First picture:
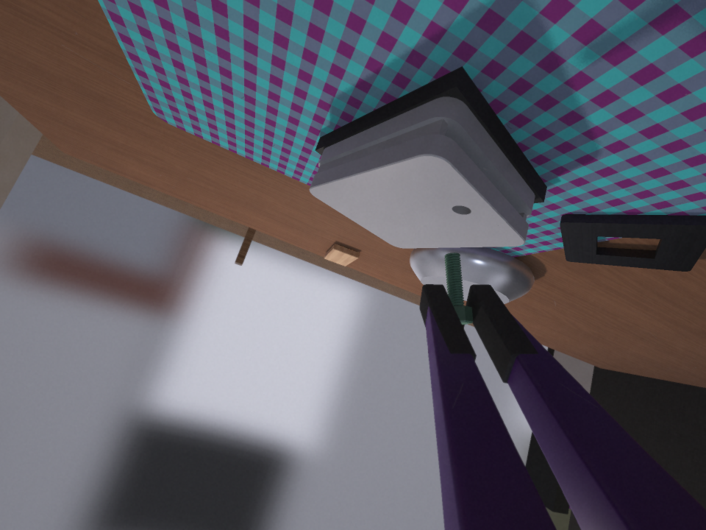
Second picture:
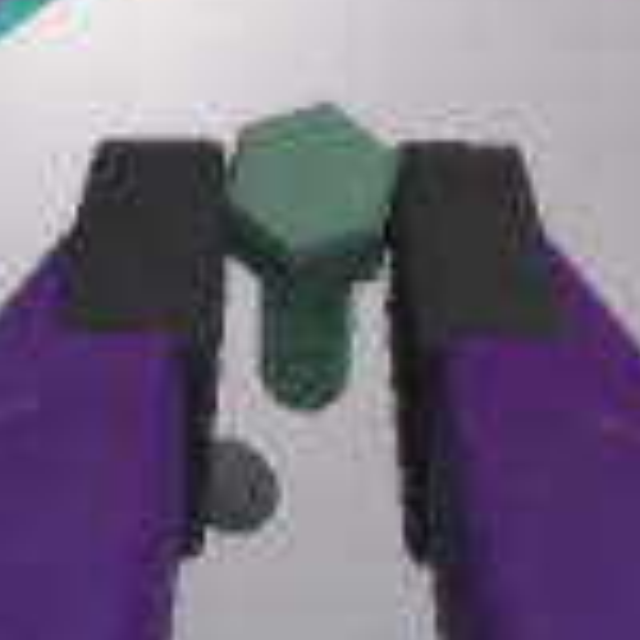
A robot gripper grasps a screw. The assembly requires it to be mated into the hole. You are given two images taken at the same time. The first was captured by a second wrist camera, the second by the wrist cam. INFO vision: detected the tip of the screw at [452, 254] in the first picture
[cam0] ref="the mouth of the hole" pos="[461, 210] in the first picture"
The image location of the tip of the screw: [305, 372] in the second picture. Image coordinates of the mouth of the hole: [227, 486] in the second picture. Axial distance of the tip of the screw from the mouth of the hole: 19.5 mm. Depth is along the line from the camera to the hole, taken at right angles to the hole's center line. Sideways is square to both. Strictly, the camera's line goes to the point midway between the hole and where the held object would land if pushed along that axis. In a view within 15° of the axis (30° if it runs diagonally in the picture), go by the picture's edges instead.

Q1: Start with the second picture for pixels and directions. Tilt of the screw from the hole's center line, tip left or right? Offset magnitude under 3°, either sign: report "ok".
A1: Right
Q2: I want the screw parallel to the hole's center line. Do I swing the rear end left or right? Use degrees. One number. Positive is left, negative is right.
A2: -13
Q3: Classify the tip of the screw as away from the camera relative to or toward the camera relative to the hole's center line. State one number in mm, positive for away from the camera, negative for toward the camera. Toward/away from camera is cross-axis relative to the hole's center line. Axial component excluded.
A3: -1.3
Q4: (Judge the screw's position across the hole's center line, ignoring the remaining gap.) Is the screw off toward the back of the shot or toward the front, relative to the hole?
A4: Toward the front
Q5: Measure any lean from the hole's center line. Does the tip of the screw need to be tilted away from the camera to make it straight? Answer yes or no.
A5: no
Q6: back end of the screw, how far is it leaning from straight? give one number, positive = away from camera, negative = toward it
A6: -12°
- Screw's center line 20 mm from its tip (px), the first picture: [456, 306]
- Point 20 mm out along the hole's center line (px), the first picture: [449, 256]
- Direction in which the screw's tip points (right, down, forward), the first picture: [0.00, -0.96, 0.26]
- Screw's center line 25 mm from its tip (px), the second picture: [309, 186]
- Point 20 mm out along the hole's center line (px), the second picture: [317, 354]
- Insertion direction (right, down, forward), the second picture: [-0.27, 0.54, 0.79]
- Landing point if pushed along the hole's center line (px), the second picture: [218, 499]
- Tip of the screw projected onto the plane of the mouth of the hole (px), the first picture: [464, 209]
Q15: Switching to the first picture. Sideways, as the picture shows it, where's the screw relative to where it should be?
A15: Too far right
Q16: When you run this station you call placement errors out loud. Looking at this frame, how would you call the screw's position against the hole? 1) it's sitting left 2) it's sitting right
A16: 2
